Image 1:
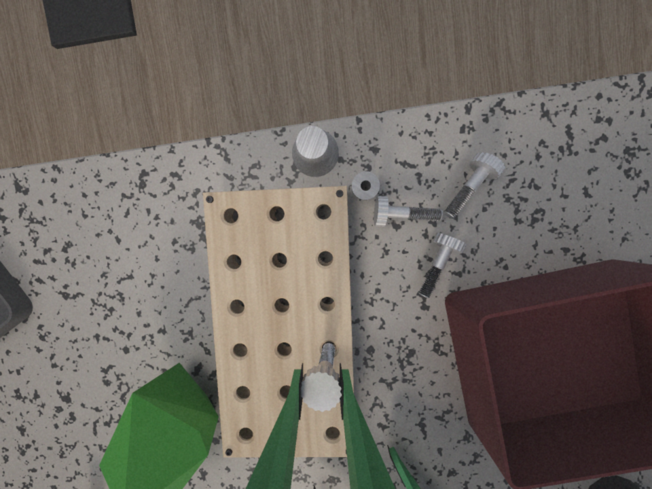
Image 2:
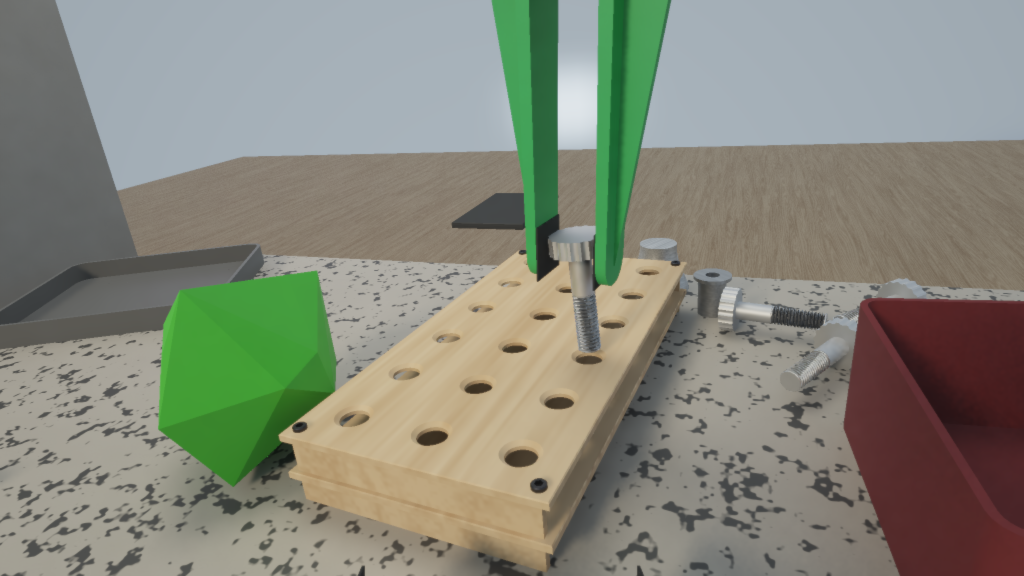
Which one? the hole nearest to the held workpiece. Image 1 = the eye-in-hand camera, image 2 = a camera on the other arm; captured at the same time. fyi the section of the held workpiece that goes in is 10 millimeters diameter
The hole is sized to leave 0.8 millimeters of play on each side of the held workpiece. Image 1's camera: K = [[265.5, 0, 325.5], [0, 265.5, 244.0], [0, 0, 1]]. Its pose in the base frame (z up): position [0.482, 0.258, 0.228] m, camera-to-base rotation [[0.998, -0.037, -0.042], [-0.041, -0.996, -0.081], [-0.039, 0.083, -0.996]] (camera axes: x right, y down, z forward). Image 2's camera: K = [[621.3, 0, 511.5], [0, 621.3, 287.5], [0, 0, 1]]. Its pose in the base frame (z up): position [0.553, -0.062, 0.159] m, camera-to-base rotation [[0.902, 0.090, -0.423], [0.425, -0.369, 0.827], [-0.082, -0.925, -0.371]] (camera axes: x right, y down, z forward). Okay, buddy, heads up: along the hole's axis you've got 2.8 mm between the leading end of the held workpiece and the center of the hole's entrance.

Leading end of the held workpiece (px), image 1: (328, 349)
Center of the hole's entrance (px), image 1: (329, 349)
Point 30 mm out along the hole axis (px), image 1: (327, 371)
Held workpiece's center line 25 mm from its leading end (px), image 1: (325, 367)
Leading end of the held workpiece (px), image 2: (589, 348)
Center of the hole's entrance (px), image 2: (588, 355)
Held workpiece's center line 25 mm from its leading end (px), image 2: (583, 294)
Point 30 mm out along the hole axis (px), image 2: (586, 291)
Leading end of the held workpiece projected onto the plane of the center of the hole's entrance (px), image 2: (589, 354)
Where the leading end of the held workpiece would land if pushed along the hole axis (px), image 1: (328, 347)

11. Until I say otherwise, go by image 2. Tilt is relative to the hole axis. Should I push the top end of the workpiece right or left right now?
Right

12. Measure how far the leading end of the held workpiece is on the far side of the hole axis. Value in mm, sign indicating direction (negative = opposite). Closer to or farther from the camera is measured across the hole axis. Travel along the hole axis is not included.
1.6

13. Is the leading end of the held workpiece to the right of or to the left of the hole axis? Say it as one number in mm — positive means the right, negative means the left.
0.5

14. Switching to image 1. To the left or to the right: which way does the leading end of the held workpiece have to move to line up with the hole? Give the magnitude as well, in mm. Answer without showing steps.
0.2 mm right

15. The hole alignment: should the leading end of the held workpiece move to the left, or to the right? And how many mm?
0.2 mm right
